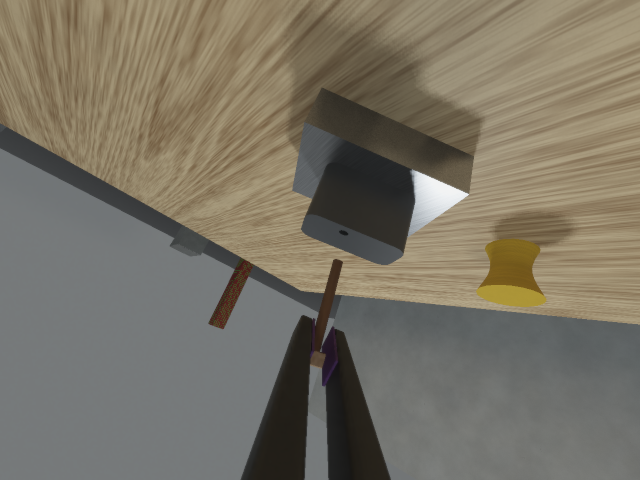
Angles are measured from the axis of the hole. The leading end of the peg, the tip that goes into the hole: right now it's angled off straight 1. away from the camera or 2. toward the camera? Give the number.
1

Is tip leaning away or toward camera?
away

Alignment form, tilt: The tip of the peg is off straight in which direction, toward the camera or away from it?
The tip is off straight by 2° away from the camera.

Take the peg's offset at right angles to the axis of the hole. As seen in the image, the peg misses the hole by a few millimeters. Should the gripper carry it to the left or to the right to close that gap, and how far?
To the left, 2.3 mm

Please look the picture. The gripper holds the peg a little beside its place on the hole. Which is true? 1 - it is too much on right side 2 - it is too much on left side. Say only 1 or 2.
1

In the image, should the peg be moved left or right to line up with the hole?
Left

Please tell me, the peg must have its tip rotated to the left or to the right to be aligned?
To the right.

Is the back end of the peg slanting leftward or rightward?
It slants rightward.
